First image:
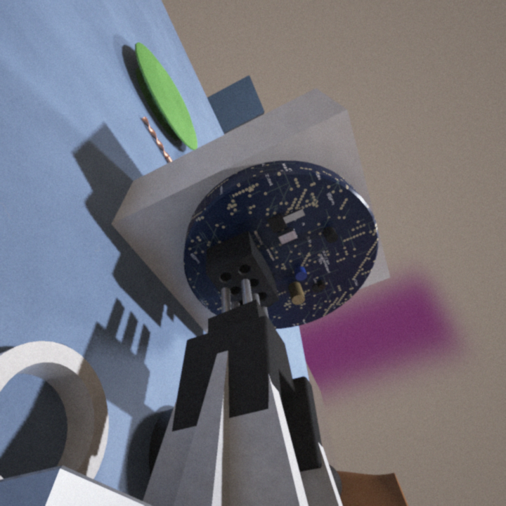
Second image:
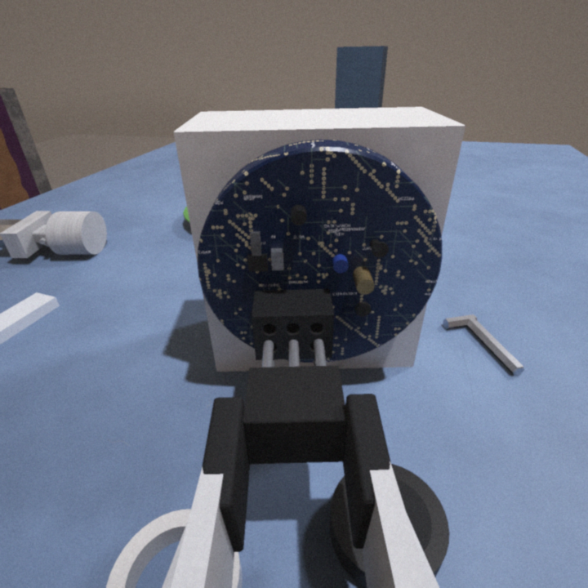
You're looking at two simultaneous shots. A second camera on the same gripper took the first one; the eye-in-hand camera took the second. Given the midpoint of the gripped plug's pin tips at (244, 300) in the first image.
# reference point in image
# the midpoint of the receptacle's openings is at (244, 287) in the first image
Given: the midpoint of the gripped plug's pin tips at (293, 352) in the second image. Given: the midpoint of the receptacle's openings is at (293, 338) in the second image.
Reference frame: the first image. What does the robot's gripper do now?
It's lined up and straight, so guide it straight in.
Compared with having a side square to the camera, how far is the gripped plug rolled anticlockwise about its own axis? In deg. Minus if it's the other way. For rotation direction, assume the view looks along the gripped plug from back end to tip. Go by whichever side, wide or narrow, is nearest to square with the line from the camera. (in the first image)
21
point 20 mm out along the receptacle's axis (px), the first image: (248, 326)
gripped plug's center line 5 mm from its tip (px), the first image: (246, 309)
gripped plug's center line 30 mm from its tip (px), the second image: (295, 431)
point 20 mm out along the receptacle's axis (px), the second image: (294, 382)
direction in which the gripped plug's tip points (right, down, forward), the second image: [-0.02, -0.54, 0.84]
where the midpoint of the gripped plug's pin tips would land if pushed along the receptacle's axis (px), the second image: (293, 339)
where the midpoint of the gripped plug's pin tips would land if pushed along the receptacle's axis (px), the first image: (243, 287)
